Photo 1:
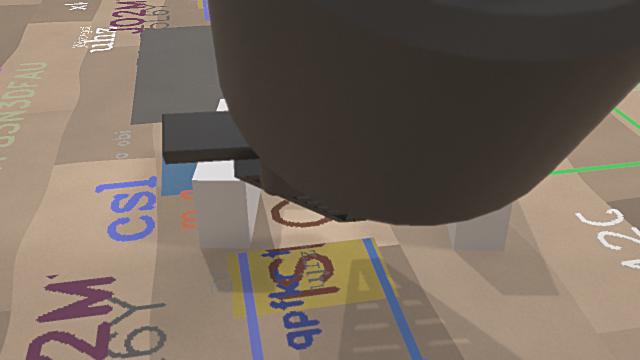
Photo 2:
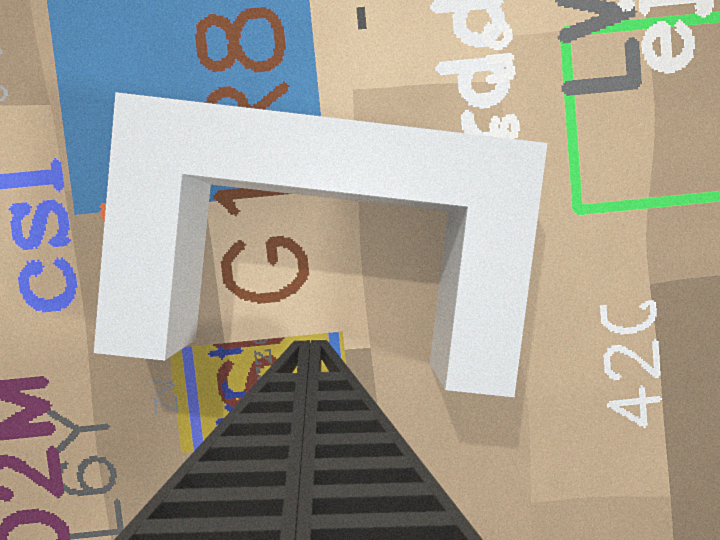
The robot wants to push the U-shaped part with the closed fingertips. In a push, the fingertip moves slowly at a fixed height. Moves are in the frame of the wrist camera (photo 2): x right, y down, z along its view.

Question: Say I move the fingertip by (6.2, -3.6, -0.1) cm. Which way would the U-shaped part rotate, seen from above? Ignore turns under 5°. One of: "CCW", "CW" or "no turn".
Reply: CCW
